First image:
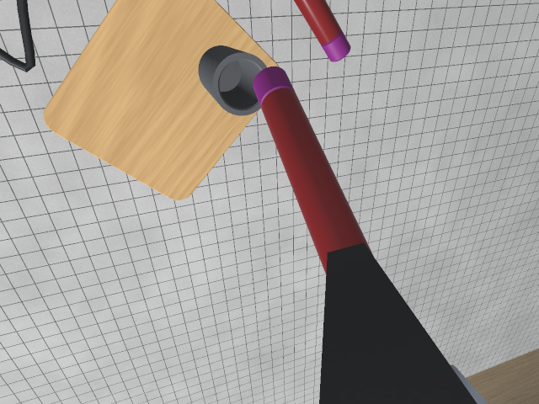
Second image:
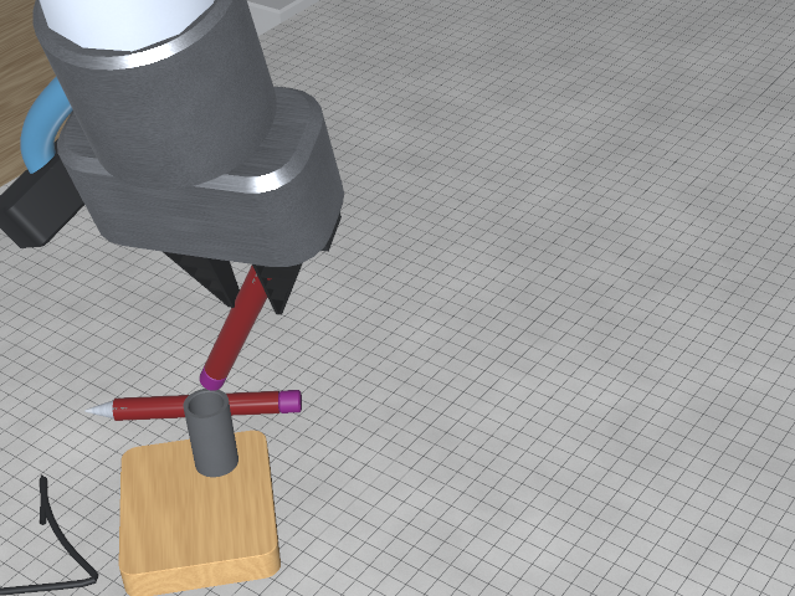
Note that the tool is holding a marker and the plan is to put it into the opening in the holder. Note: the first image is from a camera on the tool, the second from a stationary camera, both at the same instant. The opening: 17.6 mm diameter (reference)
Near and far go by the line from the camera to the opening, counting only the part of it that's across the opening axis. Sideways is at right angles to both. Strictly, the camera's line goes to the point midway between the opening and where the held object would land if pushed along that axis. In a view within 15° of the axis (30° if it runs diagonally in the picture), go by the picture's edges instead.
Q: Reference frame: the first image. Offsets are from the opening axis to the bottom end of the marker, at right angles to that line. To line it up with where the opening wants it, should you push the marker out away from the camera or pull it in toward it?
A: Pull in
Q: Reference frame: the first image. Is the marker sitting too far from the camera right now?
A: Yes
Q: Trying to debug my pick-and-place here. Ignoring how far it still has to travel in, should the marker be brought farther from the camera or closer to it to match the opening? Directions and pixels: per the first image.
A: Closer
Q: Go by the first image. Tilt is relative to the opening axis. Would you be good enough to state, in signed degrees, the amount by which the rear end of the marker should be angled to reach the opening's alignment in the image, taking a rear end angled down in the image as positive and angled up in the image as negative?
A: -24.9°
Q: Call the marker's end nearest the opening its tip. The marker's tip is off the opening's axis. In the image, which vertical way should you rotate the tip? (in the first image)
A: Down
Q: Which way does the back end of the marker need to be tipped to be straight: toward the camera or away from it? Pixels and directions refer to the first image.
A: The back end needs to be tipped toward the camera.
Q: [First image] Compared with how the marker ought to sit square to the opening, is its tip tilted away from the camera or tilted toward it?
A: Toward it
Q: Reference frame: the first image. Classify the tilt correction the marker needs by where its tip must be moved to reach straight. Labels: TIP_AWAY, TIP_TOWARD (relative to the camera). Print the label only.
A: TIP_AWAY
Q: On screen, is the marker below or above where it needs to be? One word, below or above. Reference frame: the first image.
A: above
